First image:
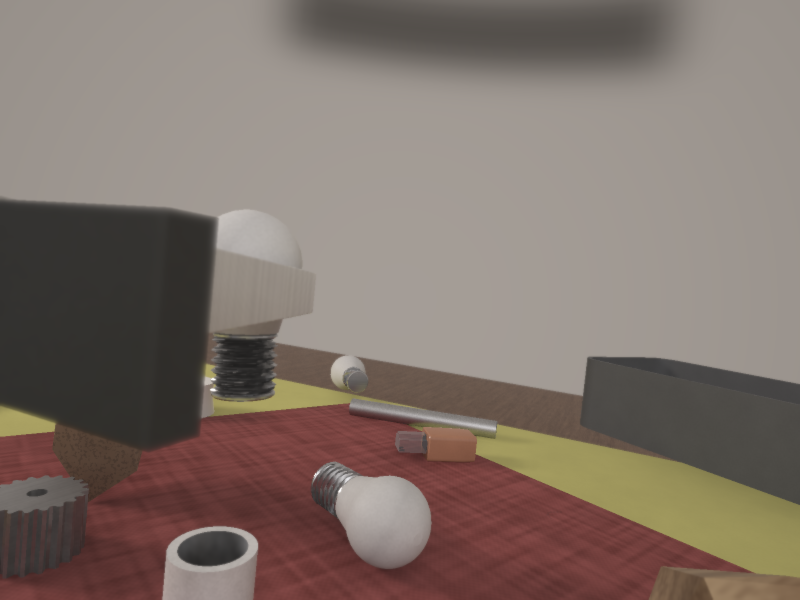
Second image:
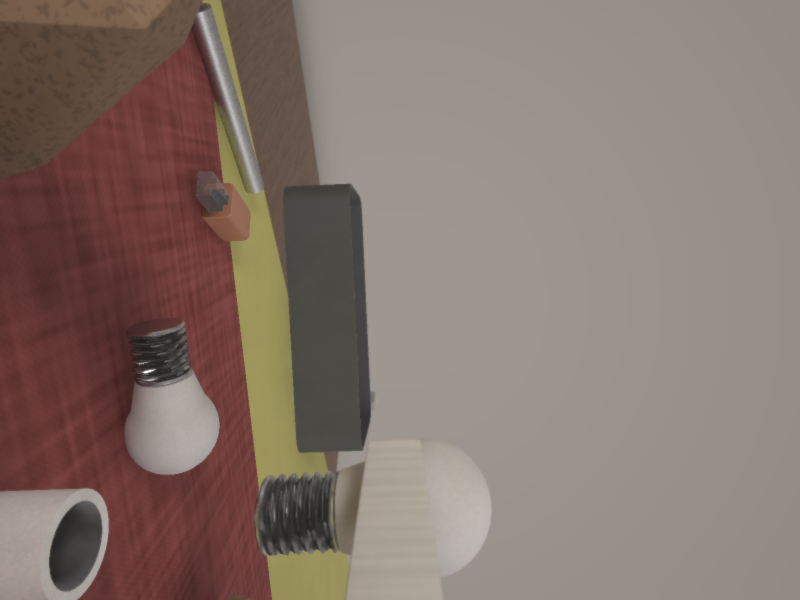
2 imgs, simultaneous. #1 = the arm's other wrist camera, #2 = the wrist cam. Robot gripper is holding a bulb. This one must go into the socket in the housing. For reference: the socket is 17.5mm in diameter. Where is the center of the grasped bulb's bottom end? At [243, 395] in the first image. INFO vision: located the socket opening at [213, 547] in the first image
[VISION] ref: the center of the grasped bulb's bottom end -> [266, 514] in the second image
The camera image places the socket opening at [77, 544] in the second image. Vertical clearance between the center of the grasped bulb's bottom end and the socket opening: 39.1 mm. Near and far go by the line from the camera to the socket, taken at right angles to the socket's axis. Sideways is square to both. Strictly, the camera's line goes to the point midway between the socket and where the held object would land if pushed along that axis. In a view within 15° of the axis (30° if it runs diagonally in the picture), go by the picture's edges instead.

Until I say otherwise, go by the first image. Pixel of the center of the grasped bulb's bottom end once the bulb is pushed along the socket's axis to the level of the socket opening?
[230, 538]
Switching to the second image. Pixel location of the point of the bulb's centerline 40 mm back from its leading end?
[448, 503]
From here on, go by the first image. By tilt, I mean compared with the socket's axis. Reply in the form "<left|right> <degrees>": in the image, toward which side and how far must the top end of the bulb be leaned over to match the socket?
right 3
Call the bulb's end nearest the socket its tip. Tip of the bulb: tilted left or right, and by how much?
Right by 3°
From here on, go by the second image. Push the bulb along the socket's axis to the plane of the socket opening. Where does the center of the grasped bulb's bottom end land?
[91, 520]
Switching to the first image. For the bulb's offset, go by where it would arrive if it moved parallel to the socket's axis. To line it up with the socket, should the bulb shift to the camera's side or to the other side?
the camera's side
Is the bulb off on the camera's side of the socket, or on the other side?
the other side
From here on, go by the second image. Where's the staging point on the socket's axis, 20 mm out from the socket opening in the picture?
[171, 541]
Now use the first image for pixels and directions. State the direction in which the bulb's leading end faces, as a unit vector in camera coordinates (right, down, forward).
[-0.04, 1.00, 0.02]
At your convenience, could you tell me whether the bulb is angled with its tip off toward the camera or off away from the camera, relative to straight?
Toward
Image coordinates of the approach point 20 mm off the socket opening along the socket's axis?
[220, 471]
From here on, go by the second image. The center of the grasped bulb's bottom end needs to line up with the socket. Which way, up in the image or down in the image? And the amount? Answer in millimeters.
Down, 5 mm
